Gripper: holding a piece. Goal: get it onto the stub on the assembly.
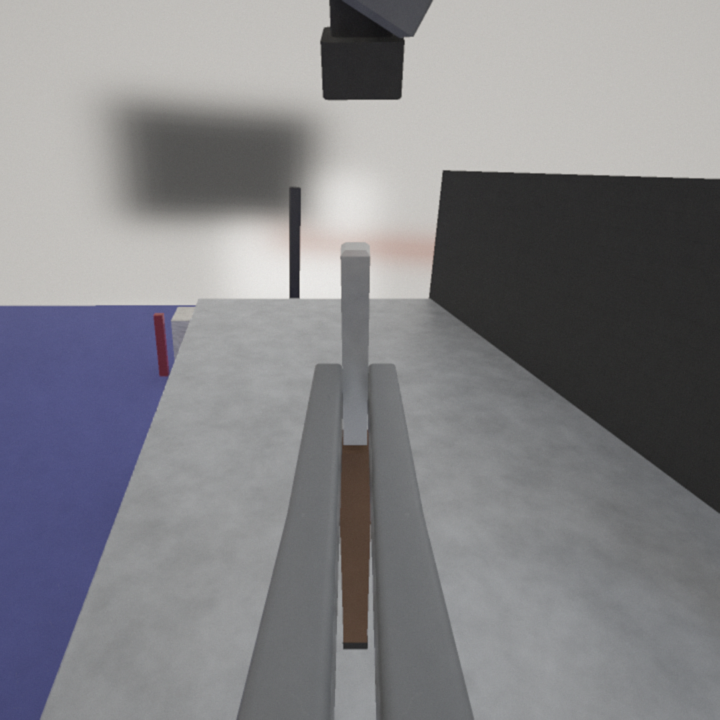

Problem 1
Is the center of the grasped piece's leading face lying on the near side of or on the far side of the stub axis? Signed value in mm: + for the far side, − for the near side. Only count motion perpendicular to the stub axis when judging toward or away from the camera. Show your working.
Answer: Leading end at (361, 89), stub at (355, 245)
Gap along the axis ≈ 27.5 mm
Pushed straight on, it lands at (360, 238)
Its miss has a component of 7.9 px to the far side
Scale that way ≈ 1.8 px/mm
Offset = 7.9 / 1.8 = 4.4 mm
So: 4.4
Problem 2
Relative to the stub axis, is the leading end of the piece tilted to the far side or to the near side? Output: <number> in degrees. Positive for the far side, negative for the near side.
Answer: 8
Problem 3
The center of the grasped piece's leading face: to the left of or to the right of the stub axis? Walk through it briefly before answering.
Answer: Leading end at (361, 89), stub at (355, 245)
Gap along the axis ≈ 27.5 mm
Pushed straight on, it lands at (360, 238)
Its miss has a component of 5.5 px right
Scale that way ≈ 4.83 px/mm
Offset = 5.5 / 4.83 = 1.1 mm
So: right
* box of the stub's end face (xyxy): [345, 242, 365, 249]
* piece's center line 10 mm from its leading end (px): (362, 22)
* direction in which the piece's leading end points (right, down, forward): [0.00, 0.73, 0.68]
